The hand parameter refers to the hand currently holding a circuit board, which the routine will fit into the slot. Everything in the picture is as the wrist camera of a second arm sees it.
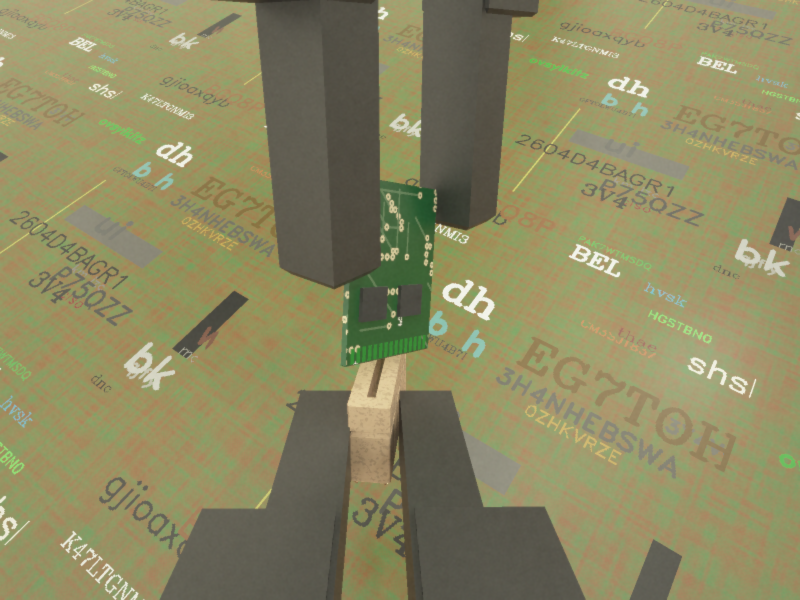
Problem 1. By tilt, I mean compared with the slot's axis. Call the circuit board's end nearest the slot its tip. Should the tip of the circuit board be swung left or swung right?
It should be swung right.
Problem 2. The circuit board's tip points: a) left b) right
a
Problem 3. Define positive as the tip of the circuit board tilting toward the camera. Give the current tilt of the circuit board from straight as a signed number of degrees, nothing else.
18
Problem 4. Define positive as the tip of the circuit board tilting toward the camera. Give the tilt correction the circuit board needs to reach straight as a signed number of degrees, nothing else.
-18
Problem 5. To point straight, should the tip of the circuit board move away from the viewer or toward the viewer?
away
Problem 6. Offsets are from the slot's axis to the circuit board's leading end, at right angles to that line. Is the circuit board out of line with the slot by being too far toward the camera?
Yes
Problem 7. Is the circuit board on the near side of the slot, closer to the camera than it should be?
Yes
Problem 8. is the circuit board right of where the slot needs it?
yes
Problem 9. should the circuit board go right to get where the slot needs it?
no
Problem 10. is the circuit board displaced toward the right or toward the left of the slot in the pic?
toward the right
